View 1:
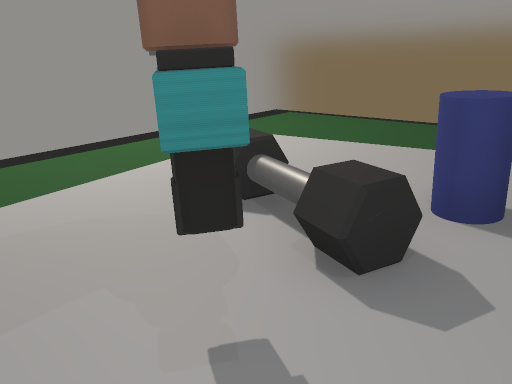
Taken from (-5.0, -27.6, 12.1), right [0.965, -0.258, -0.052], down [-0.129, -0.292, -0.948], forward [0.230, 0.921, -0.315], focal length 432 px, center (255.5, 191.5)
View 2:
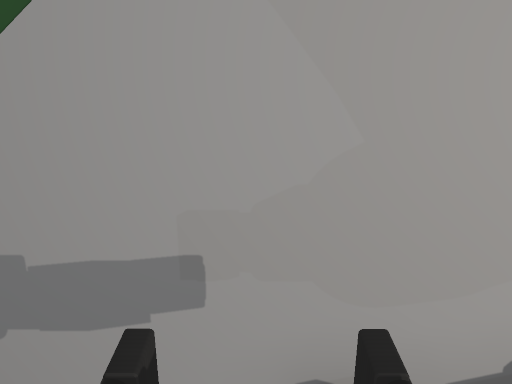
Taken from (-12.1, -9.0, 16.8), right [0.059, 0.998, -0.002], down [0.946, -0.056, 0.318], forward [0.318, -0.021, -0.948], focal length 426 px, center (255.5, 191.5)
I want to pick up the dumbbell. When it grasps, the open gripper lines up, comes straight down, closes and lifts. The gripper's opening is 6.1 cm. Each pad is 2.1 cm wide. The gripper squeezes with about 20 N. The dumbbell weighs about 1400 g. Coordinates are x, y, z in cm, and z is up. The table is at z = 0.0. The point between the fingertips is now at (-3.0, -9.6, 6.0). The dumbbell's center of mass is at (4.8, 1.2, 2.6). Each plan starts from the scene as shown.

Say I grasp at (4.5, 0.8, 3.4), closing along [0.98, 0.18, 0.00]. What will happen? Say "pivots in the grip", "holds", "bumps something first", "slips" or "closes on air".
slips

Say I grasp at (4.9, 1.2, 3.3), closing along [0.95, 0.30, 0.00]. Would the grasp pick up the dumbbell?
No.

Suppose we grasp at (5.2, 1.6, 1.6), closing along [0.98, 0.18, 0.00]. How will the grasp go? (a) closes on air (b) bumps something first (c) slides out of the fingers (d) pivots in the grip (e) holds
e
